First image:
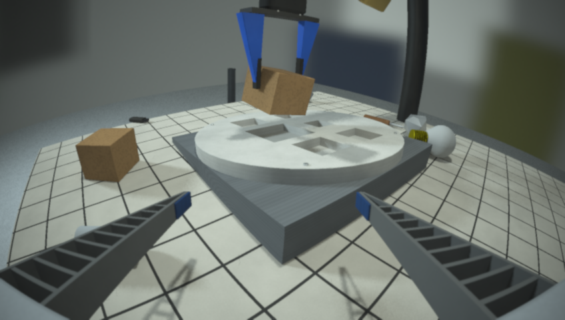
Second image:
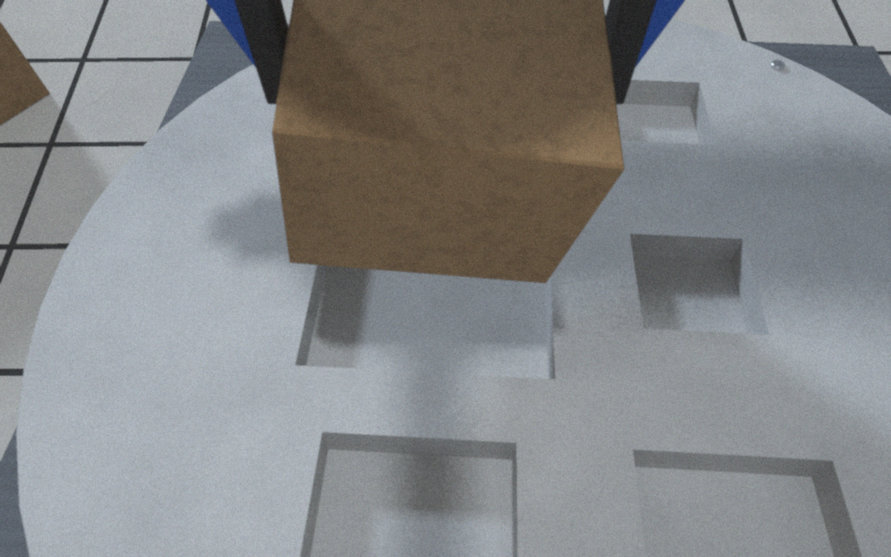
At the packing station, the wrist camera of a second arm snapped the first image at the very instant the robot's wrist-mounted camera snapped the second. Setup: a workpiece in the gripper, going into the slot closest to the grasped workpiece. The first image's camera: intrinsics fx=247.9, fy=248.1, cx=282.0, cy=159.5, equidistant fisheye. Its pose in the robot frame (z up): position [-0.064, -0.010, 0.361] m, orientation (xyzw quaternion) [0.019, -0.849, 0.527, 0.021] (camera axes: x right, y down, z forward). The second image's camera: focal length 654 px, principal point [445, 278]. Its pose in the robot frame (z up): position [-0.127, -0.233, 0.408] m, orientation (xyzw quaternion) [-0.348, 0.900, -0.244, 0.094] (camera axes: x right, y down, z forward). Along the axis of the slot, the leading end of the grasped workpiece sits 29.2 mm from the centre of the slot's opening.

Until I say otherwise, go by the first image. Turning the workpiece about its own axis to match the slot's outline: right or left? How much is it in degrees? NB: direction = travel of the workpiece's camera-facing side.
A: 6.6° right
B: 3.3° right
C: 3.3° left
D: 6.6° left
C
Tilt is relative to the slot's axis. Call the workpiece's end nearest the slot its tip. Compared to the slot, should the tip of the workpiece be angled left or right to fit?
Right.
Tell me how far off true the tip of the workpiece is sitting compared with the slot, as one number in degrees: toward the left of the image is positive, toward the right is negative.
13.5°
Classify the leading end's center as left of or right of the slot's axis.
left
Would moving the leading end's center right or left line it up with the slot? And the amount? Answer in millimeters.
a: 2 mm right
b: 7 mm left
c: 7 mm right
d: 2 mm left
c
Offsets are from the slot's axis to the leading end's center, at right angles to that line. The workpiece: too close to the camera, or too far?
Too far
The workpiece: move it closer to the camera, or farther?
Closer
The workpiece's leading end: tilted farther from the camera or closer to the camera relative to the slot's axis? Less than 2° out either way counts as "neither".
farther
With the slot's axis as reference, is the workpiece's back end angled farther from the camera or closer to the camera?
closer
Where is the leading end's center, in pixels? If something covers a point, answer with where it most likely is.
[273, 107]
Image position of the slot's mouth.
[279, 131]
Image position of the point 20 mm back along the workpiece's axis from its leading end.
[276, 92]
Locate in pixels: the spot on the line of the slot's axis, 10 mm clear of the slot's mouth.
[279, 123]
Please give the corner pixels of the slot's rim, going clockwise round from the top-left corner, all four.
[244, 131], [283, 123], [315, 132], [274, 142]
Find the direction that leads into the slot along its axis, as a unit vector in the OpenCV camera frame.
[0.01, 0.93, 0.37]
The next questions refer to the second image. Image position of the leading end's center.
[424, 167]
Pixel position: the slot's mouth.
[433, 268]
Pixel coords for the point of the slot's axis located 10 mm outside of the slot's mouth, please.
[432, 245]
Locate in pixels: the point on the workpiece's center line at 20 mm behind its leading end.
[435, 114]
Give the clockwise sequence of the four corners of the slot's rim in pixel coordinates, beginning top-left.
[335, 180], [546, 189], [555, 379], [295, 365]
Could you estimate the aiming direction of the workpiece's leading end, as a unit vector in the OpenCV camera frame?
[-0.15, 0.42, 0.89]
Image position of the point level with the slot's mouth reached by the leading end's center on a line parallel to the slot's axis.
[426, 244]
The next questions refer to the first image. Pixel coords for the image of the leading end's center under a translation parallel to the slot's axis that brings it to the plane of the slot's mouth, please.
[273, 130]
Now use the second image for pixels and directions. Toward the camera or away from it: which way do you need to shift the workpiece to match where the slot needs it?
Toward
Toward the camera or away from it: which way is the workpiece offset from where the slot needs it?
Away
